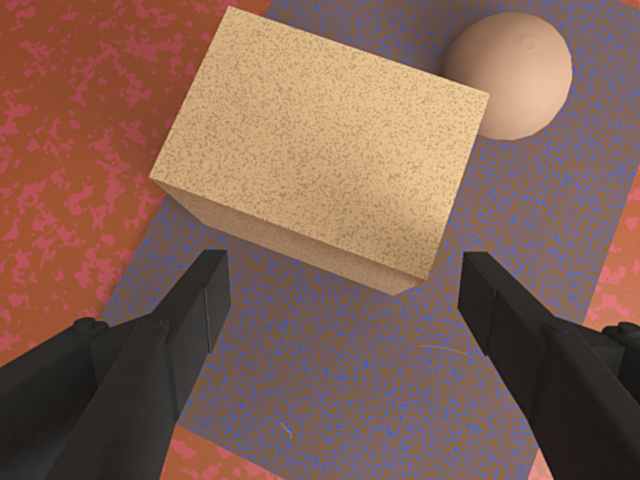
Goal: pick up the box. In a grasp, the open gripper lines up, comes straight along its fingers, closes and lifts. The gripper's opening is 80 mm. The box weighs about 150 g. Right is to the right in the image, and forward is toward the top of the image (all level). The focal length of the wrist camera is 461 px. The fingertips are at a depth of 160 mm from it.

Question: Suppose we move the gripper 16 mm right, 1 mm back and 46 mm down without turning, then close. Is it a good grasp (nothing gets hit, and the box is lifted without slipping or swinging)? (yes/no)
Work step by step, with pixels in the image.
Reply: Open fingertips: (285, 290) and (466, 291)
Their height above the table: 29 mm
Way in: clear.
The fingers overlap it by 18 mm from their tips.
They meet a corner or a slope.
That's too steep for friction to hold.
Answer: no
